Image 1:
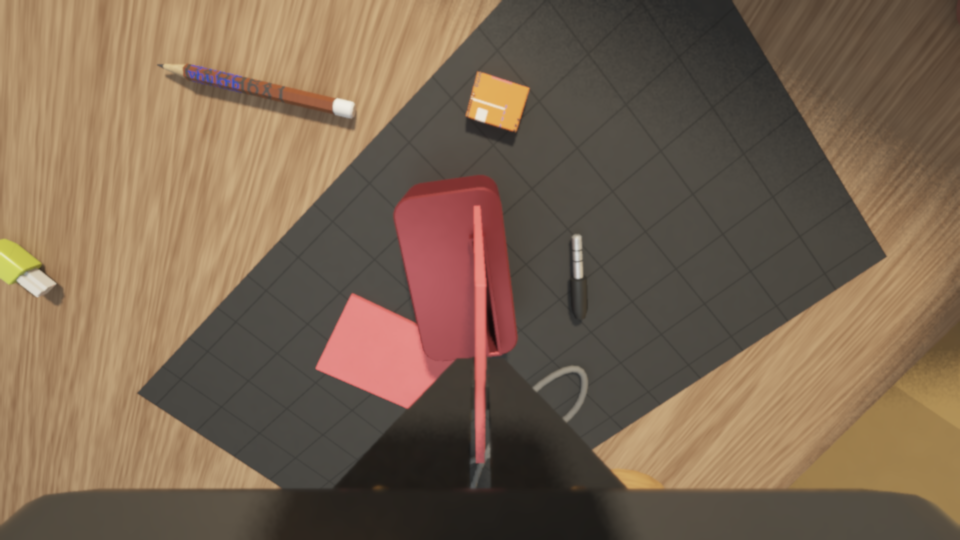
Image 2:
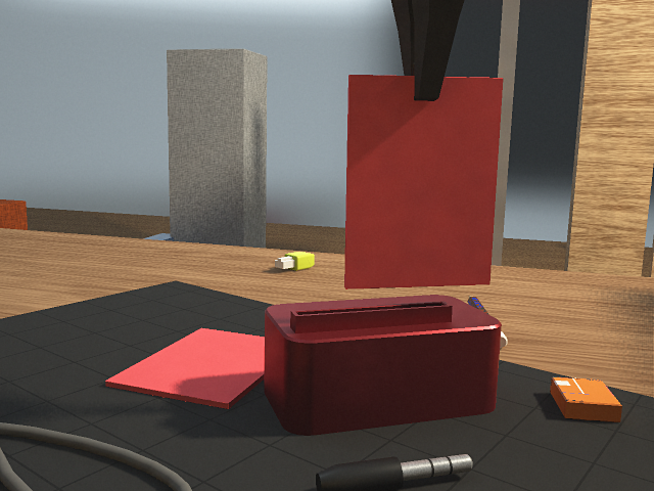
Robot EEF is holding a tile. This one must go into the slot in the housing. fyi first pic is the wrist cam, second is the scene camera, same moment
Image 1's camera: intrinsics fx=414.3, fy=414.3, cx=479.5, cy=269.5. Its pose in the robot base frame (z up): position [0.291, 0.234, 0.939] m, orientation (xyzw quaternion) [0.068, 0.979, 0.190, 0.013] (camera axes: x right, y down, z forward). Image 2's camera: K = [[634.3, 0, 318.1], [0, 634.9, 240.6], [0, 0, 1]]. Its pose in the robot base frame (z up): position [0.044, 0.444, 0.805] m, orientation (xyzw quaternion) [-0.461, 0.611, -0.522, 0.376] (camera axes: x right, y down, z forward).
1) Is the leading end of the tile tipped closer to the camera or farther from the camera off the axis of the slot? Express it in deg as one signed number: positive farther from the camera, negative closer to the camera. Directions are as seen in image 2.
1.2
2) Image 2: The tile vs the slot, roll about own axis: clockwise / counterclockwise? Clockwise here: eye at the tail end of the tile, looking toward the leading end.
clockwise
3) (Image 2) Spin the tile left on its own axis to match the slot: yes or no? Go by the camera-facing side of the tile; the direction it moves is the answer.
no
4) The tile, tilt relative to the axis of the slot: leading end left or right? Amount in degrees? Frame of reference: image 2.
right, 0.4°
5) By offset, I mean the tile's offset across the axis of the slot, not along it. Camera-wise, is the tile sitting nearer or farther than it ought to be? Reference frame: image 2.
farther
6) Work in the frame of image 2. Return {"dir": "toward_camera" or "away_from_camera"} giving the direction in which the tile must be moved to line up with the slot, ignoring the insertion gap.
{"dir": "toward_camera"}
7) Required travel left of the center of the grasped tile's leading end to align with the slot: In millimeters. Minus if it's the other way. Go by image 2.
19.9
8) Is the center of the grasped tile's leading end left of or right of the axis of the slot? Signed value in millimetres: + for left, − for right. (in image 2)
-19.9
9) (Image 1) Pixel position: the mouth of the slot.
[486, 300]
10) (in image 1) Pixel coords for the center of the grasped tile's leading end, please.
[477, 269]
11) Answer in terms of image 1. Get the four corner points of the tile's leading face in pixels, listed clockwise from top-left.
[473, 205], [479, 205], [479, 326], [474, 326]
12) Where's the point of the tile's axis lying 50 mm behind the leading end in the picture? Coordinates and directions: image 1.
[478, 315]
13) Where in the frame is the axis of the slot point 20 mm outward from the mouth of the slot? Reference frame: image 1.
[486, 317]
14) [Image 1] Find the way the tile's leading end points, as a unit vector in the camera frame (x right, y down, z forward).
[-0.02, -0.39, 0.92]
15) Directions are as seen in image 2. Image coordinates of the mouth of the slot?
[373, 308]
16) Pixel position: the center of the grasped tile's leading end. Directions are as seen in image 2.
[418, 286]
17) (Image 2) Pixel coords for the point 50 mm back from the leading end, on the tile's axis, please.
[422, 178]
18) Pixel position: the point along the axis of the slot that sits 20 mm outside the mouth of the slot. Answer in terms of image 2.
[375, 264]
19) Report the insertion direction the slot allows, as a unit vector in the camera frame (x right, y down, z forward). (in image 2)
[-0.02, 0.98, 0.17]
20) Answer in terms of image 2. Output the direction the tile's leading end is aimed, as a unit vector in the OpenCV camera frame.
[-0.01, 0.98, 0.19]
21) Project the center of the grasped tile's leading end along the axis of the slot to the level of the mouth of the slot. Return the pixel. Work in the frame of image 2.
[417, 304]
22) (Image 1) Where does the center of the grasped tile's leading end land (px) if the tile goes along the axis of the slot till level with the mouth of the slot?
[477, 263]
